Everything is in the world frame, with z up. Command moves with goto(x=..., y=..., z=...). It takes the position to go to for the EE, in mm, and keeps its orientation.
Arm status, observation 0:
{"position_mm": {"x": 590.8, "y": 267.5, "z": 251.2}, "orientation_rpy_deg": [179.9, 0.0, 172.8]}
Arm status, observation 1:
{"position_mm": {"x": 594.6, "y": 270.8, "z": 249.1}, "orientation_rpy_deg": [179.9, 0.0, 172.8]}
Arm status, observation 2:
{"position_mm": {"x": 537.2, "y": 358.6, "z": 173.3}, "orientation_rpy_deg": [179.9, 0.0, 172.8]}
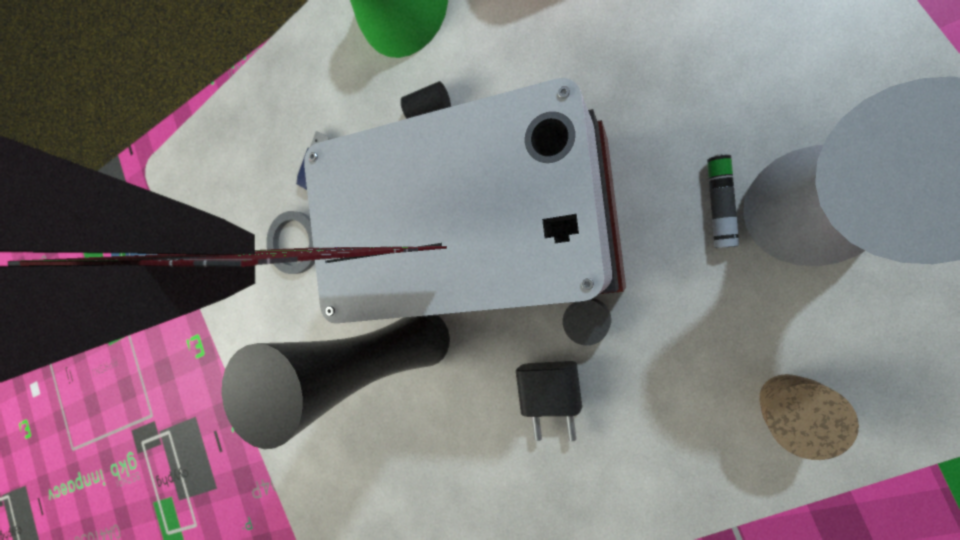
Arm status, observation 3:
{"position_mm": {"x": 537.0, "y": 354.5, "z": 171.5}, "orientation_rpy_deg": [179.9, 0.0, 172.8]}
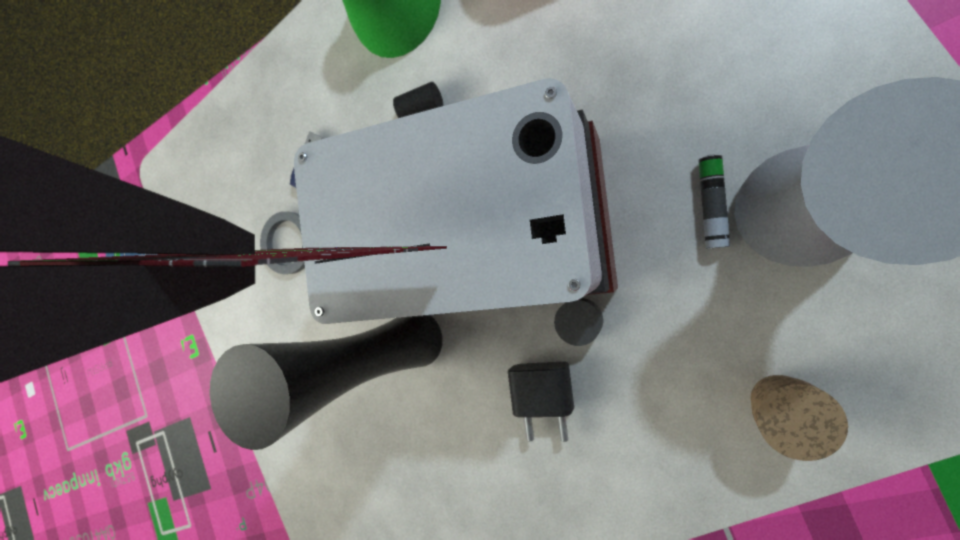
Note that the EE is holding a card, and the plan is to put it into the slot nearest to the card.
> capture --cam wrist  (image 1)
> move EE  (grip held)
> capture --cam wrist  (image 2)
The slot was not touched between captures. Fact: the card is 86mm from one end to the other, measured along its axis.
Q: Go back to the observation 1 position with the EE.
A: goto(x=594.6, y=270.8, z=249.1)
